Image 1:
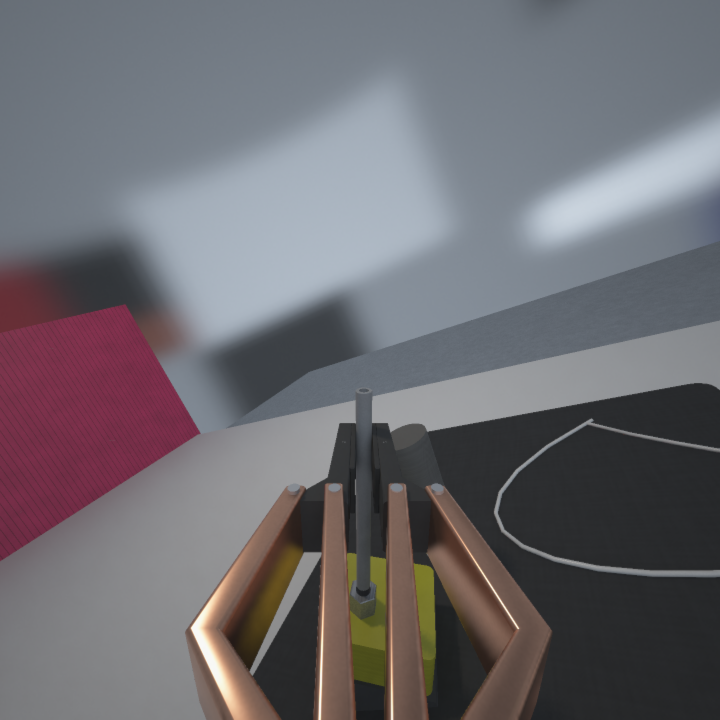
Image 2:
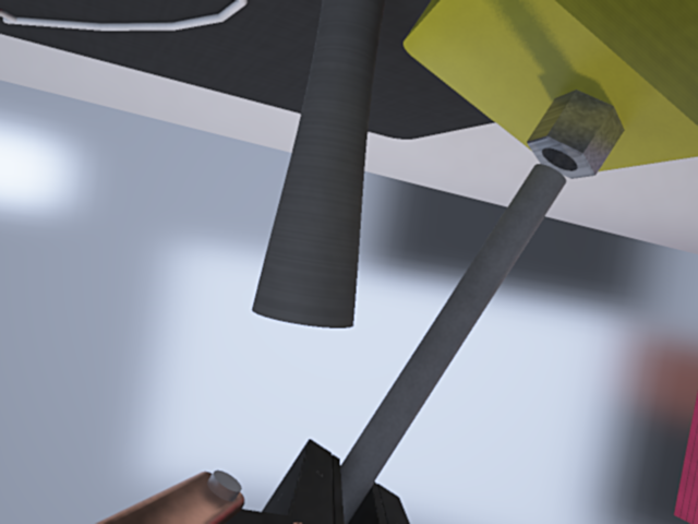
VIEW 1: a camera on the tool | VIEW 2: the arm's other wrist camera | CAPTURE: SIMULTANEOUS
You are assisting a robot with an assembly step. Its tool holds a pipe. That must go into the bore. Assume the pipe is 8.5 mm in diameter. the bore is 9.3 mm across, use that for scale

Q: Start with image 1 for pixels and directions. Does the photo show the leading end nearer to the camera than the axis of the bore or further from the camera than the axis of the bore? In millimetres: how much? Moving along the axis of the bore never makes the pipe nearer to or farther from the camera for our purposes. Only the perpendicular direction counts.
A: 0.0 mm
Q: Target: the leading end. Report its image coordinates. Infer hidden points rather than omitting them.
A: (363, 584)
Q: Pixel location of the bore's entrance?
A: (363, 589)
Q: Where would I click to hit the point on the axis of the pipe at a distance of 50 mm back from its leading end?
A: (363, 517)
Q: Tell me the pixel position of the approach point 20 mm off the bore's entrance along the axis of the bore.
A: (363, 564)
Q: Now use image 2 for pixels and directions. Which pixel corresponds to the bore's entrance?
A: (559, 159)
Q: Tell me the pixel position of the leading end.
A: (550, 174)
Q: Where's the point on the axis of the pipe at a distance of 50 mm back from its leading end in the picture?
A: (436, 350)
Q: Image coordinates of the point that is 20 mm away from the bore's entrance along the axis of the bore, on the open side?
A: (514, 228)
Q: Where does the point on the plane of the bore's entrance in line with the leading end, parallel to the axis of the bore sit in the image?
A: (559, 159)
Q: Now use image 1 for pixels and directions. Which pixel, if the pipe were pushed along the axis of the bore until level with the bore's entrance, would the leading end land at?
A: (363, 589)
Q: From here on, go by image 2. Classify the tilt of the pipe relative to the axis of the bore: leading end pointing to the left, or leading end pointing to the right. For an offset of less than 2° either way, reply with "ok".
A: ok
